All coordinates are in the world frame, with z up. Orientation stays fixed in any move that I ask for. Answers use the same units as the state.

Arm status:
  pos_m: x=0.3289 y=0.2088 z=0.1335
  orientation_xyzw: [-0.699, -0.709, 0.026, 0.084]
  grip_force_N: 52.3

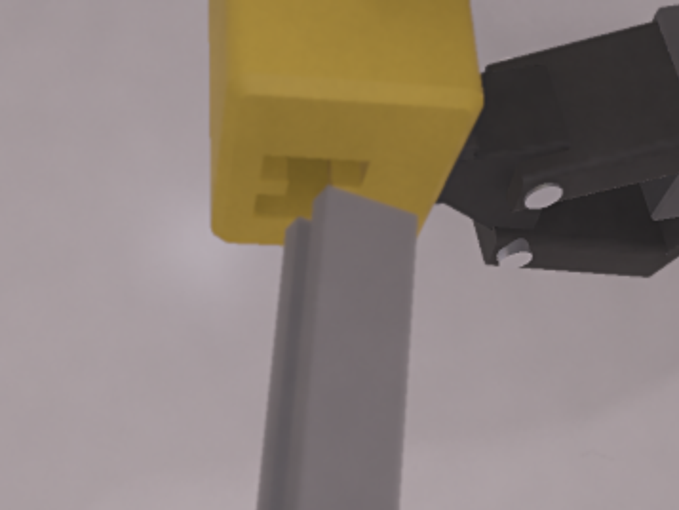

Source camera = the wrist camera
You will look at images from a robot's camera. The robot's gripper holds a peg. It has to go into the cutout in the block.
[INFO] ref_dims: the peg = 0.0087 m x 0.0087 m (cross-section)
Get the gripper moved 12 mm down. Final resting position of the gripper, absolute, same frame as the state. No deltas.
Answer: x=0.3289 y=0.2088 z=0.1215
